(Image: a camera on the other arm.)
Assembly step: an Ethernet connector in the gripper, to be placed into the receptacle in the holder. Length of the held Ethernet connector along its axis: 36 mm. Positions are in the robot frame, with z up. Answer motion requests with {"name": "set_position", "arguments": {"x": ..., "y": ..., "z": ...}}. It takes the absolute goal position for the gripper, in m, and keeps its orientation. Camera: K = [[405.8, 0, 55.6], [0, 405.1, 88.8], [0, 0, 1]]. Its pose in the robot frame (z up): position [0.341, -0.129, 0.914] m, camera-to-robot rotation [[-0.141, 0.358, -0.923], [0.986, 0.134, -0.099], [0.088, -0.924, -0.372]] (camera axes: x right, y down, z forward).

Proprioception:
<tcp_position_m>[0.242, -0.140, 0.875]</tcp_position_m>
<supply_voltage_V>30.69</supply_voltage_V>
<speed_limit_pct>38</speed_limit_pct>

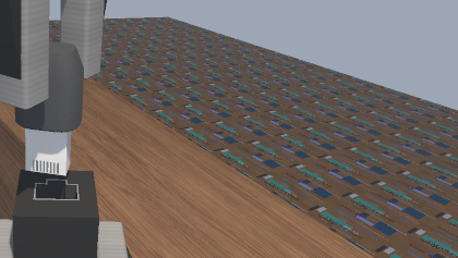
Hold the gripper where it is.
{"name": "set_position", "arguments": {"x": 0.242, "y": -0.140, "z": 0.875}}
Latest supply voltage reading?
30.69 V
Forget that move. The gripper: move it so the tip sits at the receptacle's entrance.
{"name": "set_position", "arguments": {"x": 0.242, "y": -0.137, "z": 0.867}}
